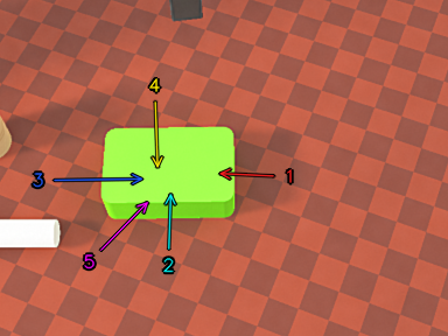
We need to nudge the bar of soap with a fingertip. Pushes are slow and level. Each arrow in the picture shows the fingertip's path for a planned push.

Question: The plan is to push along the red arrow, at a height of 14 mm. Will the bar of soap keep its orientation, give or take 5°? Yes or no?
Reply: Yes
